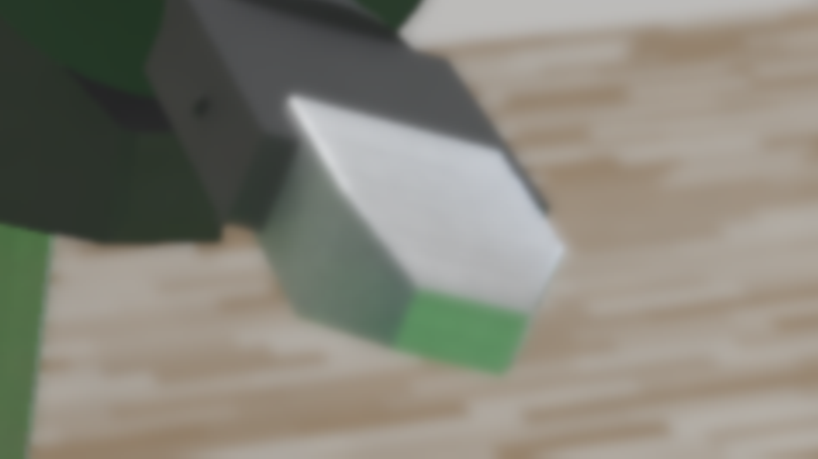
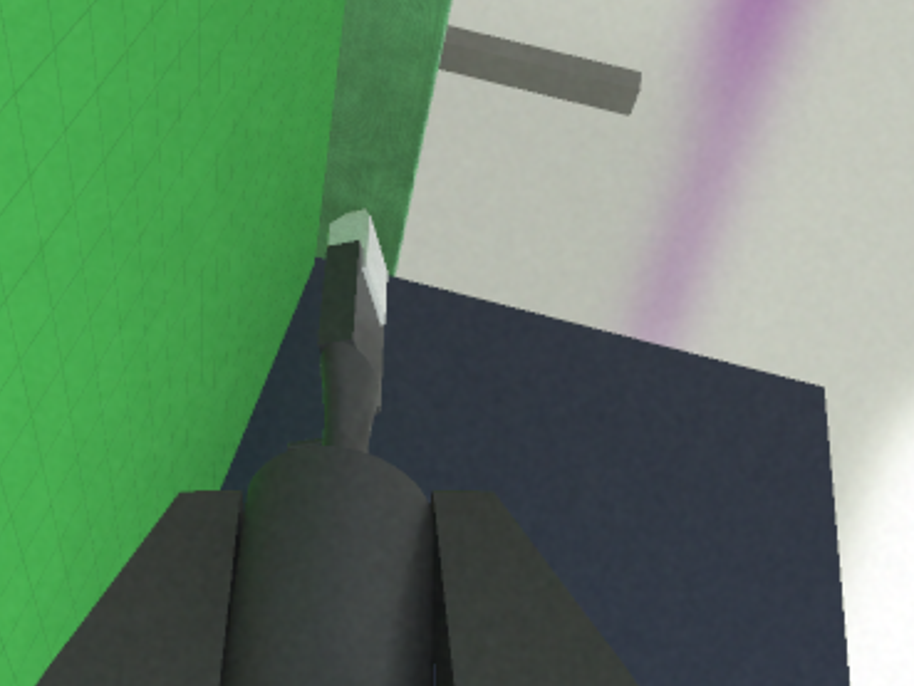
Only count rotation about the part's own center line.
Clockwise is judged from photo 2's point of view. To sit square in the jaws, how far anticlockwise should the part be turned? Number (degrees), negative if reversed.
-16.1
